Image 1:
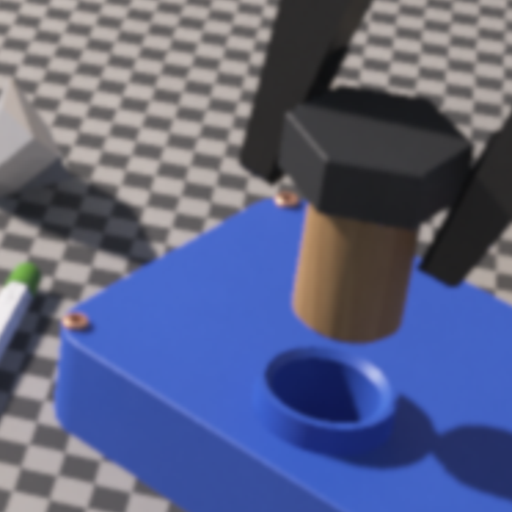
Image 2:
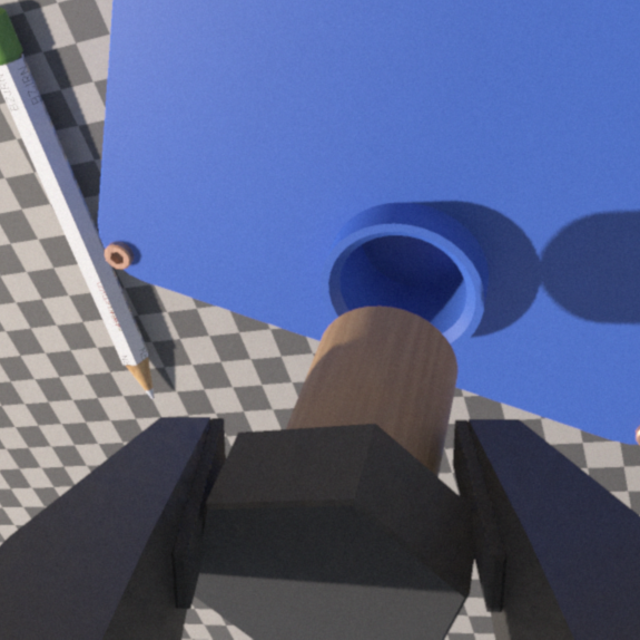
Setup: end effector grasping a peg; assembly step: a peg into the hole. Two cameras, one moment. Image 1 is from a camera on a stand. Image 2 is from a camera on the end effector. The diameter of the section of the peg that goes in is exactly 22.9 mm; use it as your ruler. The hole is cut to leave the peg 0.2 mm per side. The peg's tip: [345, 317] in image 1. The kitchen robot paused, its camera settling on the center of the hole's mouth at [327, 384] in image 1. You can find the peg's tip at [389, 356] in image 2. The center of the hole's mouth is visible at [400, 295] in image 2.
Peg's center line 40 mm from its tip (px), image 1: [374, 156]
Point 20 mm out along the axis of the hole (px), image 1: [340, 308]
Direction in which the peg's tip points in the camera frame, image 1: [-0.01, 0.88, 0.48]
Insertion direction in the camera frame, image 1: [-0.01, 0.88, 0.48]
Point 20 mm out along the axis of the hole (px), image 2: [379, 366]
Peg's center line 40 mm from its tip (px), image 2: [332, 550]
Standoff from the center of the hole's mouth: 17.9 mm
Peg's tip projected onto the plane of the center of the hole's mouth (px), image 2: [407, 293]
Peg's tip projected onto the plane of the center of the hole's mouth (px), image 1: [333, 384]
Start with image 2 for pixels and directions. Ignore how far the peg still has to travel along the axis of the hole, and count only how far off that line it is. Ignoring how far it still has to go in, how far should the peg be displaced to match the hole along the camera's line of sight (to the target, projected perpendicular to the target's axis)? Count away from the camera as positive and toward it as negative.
+0.9 mm
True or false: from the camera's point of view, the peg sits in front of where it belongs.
True
